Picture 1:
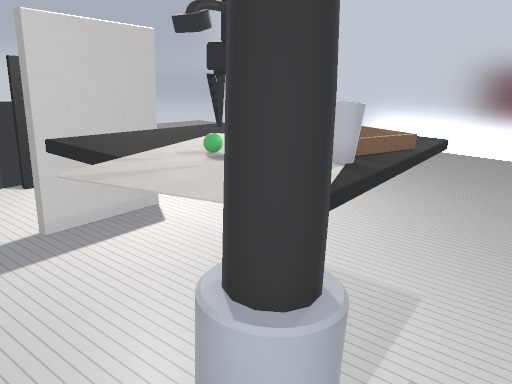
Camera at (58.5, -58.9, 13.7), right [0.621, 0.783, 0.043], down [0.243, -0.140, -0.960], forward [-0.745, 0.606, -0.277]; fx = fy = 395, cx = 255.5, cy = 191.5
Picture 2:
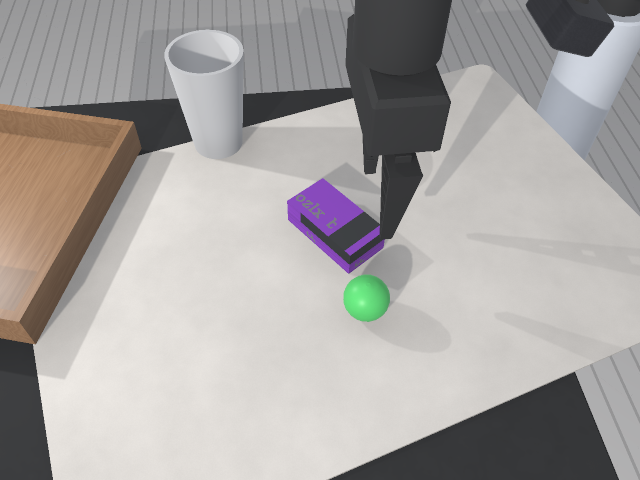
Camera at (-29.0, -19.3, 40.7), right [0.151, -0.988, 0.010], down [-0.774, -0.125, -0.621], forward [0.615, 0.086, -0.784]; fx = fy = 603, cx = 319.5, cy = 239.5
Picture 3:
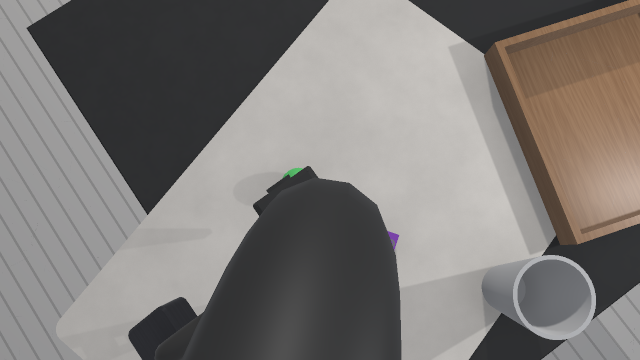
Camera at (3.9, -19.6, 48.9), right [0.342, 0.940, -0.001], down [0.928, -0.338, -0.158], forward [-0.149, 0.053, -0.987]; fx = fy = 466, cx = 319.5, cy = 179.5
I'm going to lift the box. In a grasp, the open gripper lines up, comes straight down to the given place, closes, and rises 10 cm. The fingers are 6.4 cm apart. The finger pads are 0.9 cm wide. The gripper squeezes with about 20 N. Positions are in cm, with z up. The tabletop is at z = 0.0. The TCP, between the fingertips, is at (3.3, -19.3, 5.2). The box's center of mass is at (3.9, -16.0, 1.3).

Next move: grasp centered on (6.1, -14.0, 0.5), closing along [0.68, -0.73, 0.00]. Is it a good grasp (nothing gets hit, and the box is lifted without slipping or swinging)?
Yes.
